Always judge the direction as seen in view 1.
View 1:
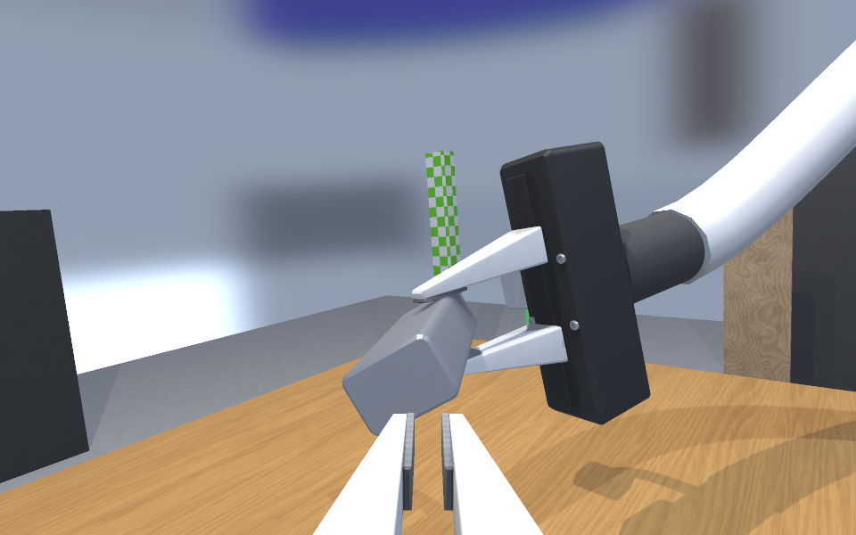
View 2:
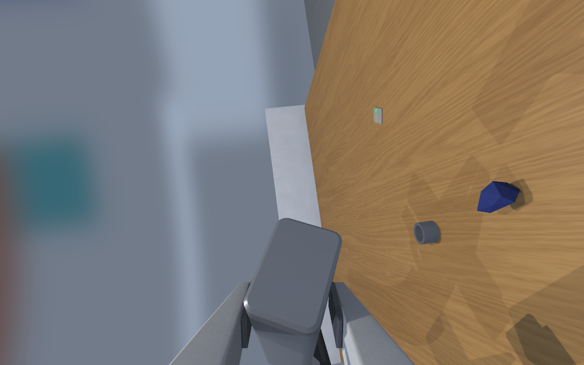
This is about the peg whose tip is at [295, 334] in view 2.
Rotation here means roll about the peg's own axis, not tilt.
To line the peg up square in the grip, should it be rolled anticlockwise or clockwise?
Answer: clockwise

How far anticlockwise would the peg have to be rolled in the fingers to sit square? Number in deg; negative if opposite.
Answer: -19
